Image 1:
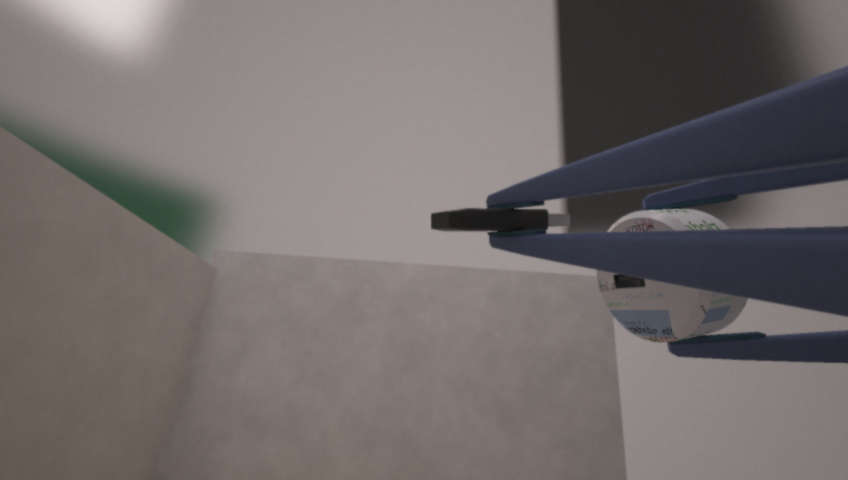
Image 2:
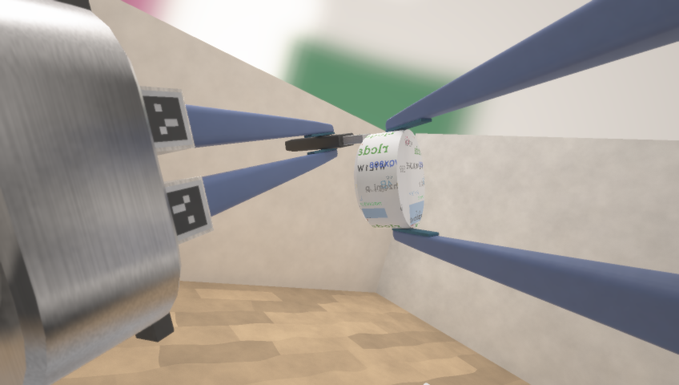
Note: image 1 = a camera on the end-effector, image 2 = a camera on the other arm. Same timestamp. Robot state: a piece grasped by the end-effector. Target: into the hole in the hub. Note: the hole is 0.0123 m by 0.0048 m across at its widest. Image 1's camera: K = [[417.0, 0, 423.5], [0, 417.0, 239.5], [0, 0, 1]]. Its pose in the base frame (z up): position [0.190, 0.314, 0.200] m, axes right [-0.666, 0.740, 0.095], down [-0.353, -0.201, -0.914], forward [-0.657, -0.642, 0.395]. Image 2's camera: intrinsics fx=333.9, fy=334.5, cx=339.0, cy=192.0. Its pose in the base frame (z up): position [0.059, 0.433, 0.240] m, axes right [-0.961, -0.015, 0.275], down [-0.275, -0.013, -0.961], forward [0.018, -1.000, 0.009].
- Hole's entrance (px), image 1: (628, 280)
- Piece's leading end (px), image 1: (559, 220)
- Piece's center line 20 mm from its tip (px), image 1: (514, 220)
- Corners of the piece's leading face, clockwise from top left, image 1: (548, 215), (570, 213), (570, 226), (548, 227)
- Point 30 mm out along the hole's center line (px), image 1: (557, 289)
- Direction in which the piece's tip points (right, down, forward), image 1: [0.93, -0.02, 0.38]
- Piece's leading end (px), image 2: (367, 138)
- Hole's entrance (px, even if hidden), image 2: (376, 183)
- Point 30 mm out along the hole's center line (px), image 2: (322, 187)
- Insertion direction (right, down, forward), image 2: [0.88, -0.05, -0.47]
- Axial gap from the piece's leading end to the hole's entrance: 10.3 mm
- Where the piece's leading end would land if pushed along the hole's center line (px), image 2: (385, 135)
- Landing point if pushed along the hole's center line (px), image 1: (580, 219)
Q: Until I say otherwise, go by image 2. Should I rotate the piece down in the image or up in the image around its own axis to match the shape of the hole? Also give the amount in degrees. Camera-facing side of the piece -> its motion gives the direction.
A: 9 degrees up
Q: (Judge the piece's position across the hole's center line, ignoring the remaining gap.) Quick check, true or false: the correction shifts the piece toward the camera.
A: True
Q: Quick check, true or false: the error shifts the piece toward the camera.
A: False
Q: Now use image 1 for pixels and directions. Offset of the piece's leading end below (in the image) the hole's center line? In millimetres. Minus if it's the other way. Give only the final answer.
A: -23.3
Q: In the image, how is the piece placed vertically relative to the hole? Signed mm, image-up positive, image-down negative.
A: +23.3 mm
